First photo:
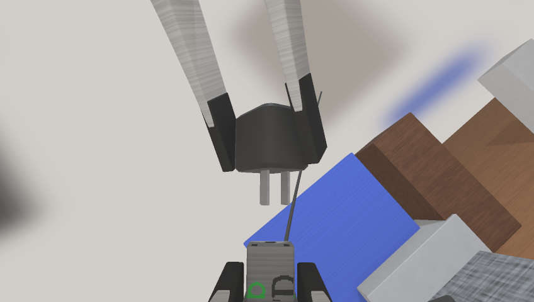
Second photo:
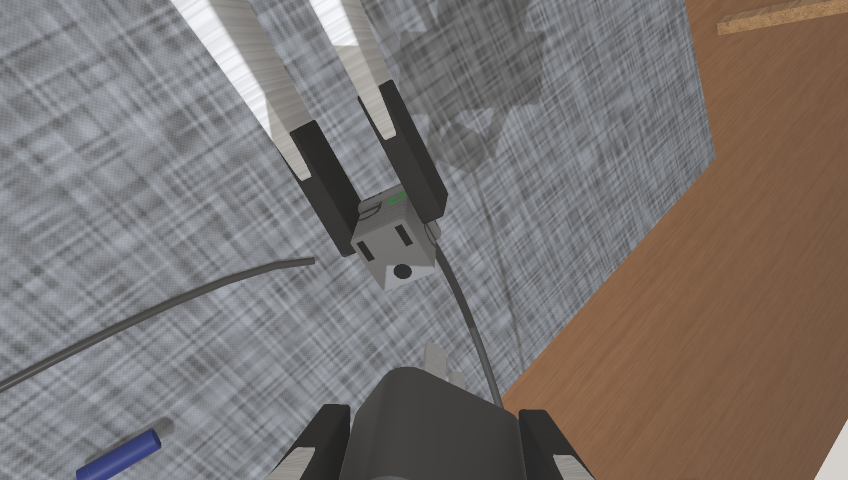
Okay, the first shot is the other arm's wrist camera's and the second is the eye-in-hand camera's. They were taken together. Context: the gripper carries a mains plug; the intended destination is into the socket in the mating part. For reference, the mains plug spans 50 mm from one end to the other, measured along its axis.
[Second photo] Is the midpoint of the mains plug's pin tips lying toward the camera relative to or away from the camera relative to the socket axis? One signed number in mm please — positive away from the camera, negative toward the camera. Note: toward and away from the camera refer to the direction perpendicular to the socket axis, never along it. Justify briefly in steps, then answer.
The second photo: leading end at (439, 367), socket at (393, 256)
The first photo: leading end at (269, 204), socket at (270, 243)
Let g be the gap along the axis, d the offset away from the second photo's camera, and s the offset to the right in the second photo
s ≈ 16.8 mm
In the second photo it looks 29.3 mm out along the axis: 0.57 g + 0.82 d - 0.09 s = 29.3
In the first photo it looks 19.6 mm out along the axis: 0.99 g + 0.09 d + 0.06 s = 19.6
Solving: g = 16.4 mm, d = 26.2 mm
Answer: 26.2

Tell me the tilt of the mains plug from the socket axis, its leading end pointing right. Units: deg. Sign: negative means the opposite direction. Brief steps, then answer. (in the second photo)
Leading end at (439, 367)
30 mm back along its center line: (433, 459)
If it were straight, that would be at (436, 463)
The difference has a component of 3.5 px left
At about 4.21 px/mm, that's 3.5 / 4.21 = 0.8 mm
Its rear end leans asin(0.8 / 30) = 2° that way, so its leading end points right
Answer: 2

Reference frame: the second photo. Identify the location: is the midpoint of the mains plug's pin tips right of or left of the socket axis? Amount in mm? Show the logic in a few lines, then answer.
Leading end at (439, 367), socket at (393, 256)
Gap along the axis ≈ 16.3 mm
Pushed straight in, it lands at (440, 328)
Its miss has a component of 54.5 px right
Scale that way ≈ 3.24 px/mm
Offset = 54.5 / 3.24 = 16.8 mm
Answer: 16.8 mm right

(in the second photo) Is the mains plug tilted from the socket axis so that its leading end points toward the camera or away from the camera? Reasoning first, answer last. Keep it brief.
Leading end at (439, 367)
30 mm back along its center line: (433, 459)
If it were straight, that would be at (436, 463)
The difference has a component of 3.4 px toward the camera
At about 2.51 px/mm, that's 3.4 / 2.51 = 1.4 mm
Its rear end leans asin(1.4 / 30) = 3° that way, so its leading end points away from the camera
Answer: Away

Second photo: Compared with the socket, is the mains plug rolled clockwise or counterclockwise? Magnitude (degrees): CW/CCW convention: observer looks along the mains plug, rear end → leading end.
33° counterclockwise
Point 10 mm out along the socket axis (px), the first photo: (270, 218)
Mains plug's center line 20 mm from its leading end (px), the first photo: (270, 167)
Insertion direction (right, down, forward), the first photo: [-0.01, 0.98, -0.20]
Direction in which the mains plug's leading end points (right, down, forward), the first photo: [0.00, 0.99, -0.15]
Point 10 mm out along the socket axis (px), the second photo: (389, 277)
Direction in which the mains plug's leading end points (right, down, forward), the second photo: [0.08, -0.49, 0.87]
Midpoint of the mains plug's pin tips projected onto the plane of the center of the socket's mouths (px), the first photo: (269, 236)
